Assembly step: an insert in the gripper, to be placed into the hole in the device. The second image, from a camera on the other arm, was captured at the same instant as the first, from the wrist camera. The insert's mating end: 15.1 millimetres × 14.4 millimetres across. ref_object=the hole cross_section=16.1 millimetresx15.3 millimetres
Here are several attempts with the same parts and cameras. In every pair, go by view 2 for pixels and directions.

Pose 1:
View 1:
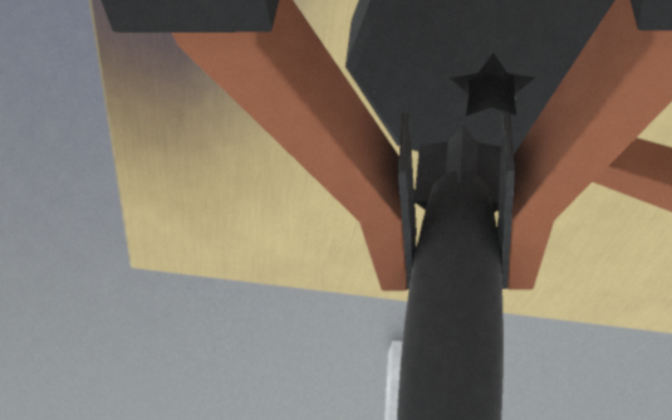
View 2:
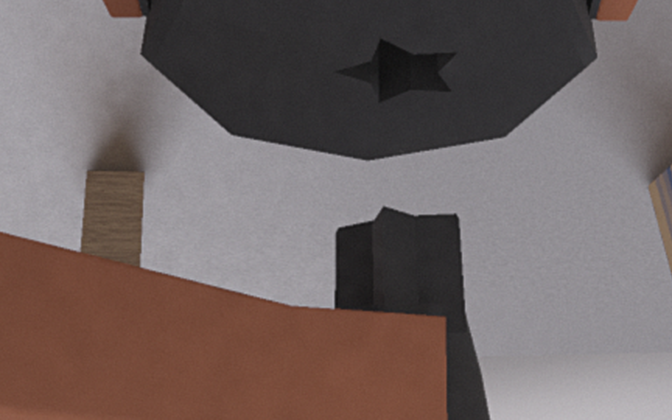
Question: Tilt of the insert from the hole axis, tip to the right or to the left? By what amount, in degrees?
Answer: left, 1°
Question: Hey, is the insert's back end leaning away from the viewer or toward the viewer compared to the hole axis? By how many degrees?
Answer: away, 3°
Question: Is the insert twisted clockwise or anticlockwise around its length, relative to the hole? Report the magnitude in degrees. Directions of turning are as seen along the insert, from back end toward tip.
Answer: 0°
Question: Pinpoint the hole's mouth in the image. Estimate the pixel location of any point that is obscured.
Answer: (400,72)
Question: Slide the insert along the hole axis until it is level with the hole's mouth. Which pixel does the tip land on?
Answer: (399,94)

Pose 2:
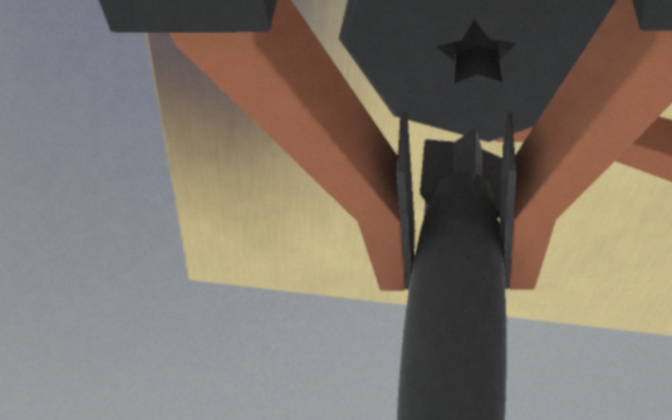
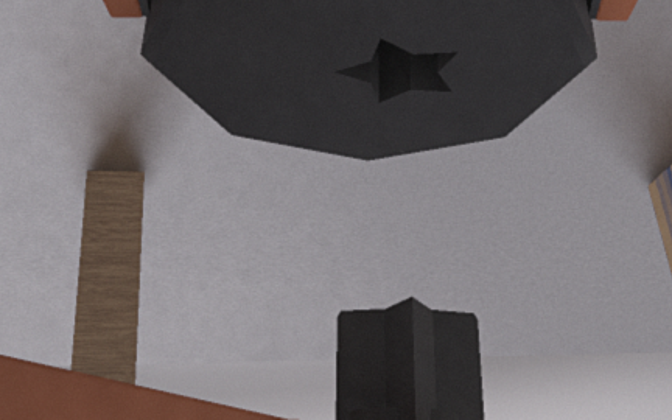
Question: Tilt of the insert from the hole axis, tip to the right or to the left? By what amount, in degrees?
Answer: 0°
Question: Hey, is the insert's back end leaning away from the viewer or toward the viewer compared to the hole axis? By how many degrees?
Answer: 0°
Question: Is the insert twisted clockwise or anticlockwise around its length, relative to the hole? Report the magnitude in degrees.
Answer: clockwise, 21°
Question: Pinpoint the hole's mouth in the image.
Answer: (400,72)
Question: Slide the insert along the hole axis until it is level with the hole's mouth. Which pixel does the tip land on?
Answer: (401,80)

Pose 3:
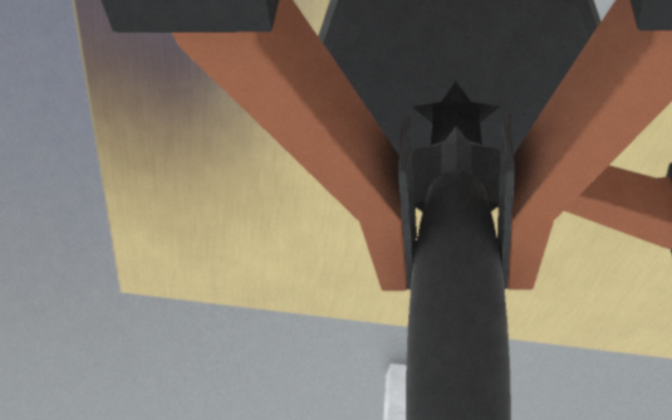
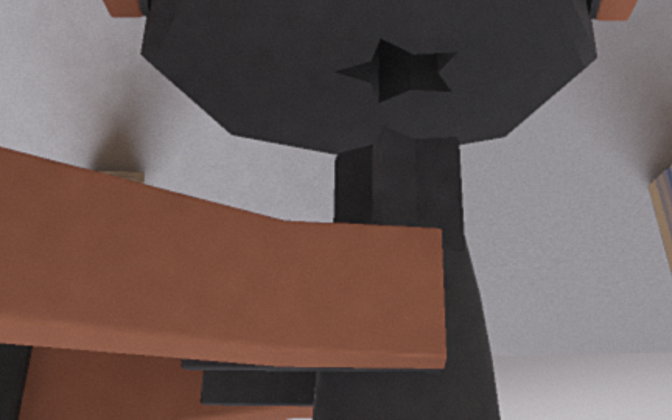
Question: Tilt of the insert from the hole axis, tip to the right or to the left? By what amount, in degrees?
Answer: 0°
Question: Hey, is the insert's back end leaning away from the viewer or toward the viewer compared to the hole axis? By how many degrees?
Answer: 0°
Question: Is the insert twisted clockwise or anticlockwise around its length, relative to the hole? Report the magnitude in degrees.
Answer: 0°
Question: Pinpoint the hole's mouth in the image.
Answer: (400,72)
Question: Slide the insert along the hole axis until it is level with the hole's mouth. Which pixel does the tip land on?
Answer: (400,72)

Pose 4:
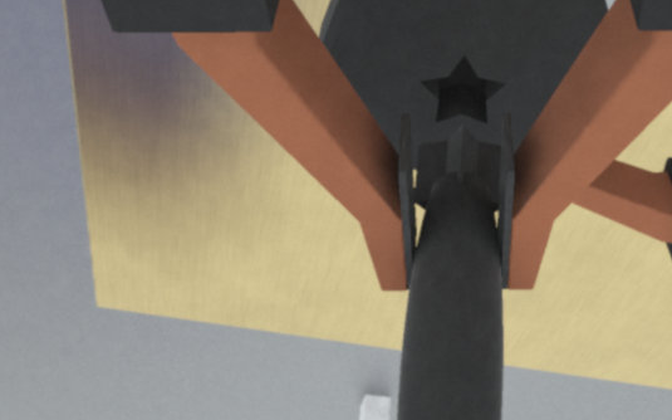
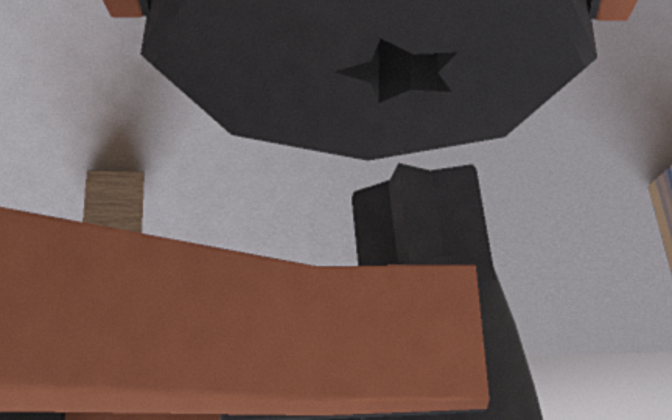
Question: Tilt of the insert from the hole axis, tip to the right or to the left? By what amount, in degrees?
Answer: left, 6°
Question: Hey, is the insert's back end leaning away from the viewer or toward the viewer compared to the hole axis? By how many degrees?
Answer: away, 3°
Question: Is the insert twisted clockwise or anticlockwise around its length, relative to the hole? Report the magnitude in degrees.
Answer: anticlockwise, 2°
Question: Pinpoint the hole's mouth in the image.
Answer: (400,72)
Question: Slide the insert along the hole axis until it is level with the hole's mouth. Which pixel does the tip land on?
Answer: (415,72)
